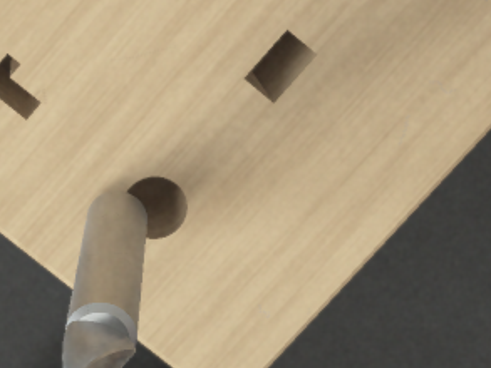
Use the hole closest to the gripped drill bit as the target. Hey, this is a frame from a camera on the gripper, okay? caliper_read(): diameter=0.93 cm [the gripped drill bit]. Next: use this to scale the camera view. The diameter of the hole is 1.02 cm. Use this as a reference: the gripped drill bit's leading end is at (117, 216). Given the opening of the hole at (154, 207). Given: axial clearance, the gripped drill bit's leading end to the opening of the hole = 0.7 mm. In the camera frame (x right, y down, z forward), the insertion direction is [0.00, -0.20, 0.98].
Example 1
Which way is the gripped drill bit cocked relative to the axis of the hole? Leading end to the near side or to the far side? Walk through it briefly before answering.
Leading end at (117, 216)
30 mm back along its center line: (104, 309)
If it were straight, that would be at (130, 291)
The difference has a component of 13.7 px to the far side
At about 7.03 px/mm, that's 13.7 / 7.03 = 1.9 mm
Its rear end leans asin(1.9 / 30) = 4° that way, so its leading end points to the near side
Answer: near side

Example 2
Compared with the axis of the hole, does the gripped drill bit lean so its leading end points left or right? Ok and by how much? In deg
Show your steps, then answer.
Leading end at (117, 216)
30 mm back along its center line: (104, 309)
If it were straight, that would be at (130, 291)
The difference has a component of 29.3 px left
At about 7.49 px/mm, that's 29.3 / 7.49 = 3.9 mm
Its rear end leans asin(3.9 / 30) = 7° that way, so its leading end points right
Answer: 7° right
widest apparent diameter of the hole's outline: 66 px
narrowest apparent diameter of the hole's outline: 62 px
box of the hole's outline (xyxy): [121, 176, 187, 239]
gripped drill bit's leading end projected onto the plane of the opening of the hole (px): (117, 214)
